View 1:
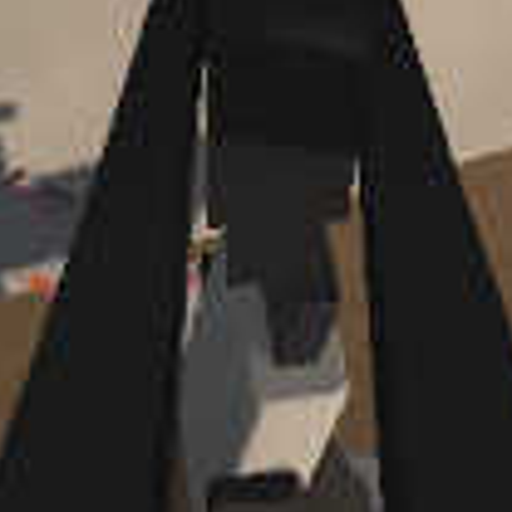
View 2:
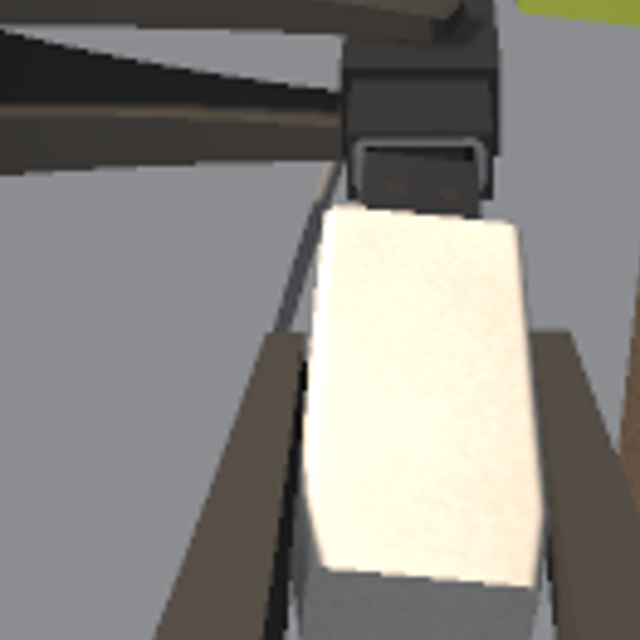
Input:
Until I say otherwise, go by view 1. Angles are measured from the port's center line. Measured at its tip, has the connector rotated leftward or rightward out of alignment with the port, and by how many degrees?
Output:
Rightward, 9.3°
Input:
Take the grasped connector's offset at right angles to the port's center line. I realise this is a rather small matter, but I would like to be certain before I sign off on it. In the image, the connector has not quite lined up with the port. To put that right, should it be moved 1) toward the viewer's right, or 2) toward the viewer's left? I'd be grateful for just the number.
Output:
2
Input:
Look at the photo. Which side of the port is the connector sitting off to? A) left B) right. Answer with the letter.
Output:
B
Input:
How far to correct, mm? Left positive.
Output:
3.7 mm
